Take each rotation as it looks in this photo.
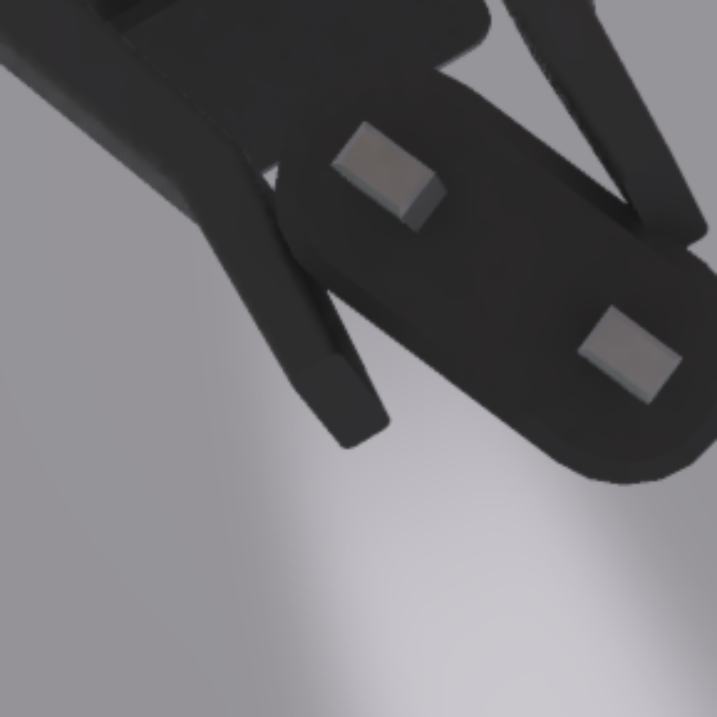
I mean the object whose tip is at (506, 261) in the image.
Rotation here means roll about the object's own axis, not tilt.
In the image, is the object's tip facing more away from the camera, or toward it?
Toward
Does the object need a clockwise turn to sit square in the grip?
Yes
